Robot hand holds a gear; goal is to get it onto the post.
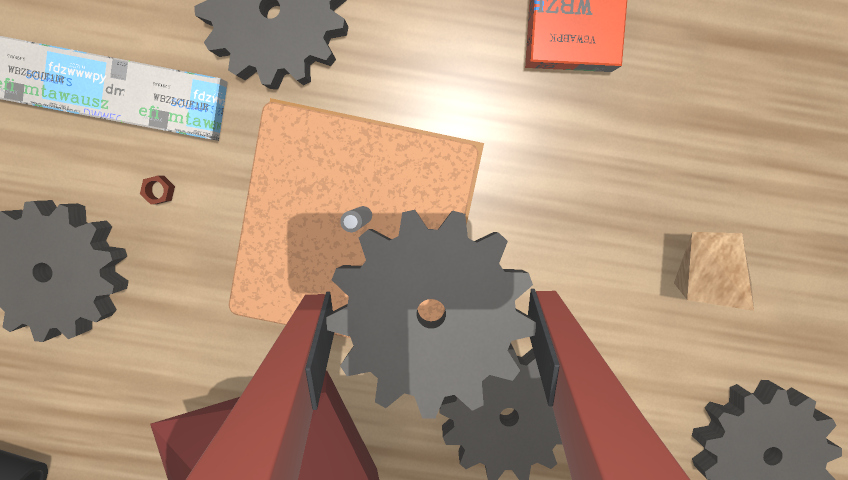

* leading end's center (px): [431, 307]
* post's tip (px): [350, 221]
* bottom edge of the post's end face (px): [350, 228]
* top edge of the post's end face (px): [350, 215]
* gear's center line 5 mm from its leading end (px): [431, 310]
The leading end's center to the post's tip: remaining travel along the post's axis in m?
Hard to tell from nearly end-on: about 0.0090 to 0.0250 m. A look from the side would help.
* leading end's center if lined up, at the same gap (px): [344, 225]
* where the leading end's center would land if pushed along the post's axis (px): [430, 297]
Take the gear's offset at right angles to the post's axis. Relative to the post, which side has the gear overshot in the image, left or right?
Right
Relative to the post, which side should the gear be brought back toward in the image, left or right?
Left
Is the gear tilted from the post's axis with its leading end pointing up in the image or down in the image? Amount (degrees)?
5° down
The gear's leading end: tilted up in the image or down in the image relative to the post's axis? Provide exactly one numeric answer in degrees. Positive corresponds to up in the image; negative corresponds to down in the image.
-5
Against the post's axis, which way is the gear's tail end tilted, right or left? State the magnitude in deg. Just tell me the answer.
1° left
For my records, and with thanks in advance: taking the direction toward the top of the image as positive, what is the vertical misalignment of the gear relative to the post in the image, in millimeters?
-21.9 mm
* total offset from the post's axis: 0.0316 m
